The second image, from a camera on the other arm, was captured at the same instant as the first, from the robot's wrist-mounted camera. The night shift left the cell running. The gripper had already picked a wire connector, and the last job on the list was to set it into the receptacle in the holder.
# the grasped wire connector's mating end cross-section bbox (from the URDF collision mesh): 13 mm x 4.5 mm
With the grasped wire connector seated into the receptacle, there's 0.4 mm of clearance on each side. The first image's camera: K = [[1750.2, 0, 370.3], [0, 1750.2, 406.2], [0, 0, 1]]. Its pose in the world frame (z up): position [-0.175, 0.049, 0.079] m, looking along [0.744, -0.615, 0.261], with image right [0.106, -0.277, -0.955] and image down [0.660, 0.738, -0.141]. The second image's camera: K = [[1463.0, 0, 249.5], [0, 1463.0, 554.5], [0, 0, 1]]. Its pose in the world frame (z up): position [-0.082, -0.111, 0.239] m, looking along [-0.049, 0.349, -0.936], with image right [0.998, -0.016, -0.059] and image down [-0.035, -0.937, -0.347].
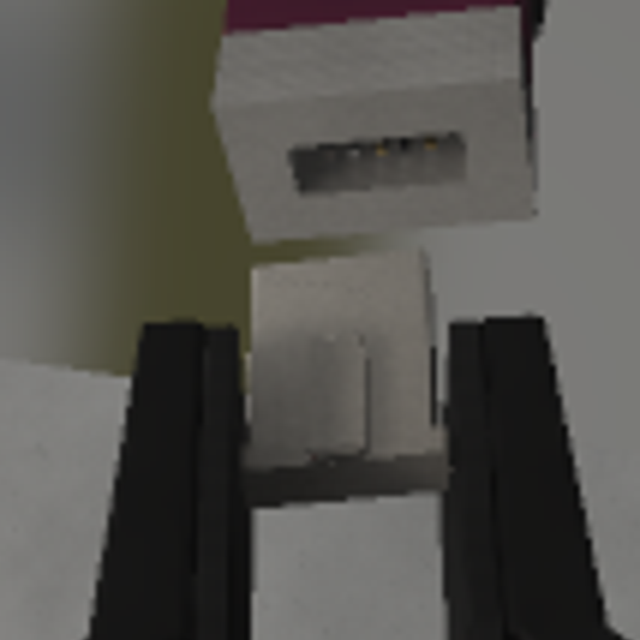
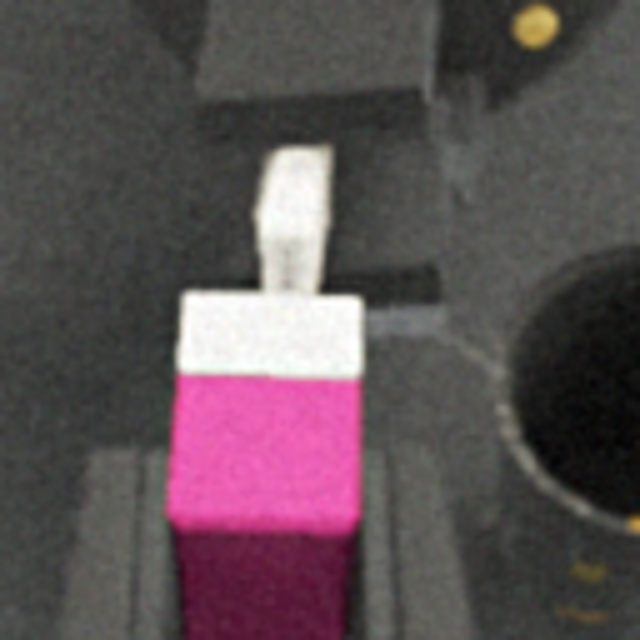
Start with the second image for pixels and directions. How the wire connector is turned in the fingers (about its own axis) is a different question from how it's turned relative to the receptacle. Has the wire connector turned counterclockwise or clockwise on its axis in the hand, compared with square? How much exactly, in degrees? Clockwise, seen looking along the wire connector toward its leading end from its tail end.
8° counterclockwise

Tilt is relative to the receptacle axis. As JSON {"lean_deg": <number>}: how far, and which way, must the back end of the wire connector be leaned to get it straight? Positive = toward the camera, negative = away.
{"lean_deg": 3}

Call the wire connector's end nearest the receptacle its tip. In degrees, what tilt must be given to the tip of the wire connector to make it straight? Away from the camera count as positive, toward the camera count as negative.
+3°

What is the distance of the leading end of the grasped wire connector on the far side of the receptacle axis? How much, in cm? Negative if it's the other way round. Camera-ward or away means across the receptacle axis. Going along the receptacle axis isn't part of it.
-0.26

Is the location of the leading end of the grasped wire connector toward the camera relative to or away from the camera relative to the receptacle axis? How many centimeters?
0.26 cm toward

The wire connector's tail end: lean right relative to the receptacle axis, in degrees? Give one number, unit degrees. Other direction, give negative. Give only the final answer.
4

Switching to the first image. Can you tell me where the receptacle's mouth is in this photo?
(379, 164)

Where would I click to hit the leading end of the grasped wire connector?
(342, 274)

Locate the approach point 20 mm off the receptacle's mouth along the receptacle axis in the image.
(369, 361)

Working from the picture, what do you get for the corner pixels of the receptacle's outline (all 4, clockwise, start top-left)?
(286, 147), (463, 131), (471, 181), (298, 196)

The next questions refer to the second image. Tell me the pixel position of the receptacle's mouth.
(273, 385)

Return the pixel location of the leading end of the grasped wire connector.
(287, 285)

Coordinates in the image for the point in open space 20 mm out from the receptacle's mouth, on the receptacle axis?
(280, 234)

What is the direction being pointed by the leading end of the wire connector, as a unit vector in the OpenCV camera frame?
[-0.11, 0.80, -0.59]

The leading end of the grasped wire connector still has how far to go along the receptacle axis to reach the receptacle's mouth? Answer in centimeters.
1.04 cm

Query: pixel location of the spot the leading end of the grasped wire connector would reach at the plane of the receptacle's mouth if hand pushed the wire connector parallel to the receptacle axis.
(283, 367)

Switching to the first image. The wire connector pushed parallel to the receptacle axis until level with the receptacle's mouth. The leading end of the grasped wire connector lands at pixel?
(348, 176)

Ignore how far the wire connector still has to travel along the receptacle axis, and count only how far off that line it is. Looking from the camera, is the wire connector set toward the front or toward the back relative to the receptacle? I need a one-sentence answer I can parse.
It is set toward the back.

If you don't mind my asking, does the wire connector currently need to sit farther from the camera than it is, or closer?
closer
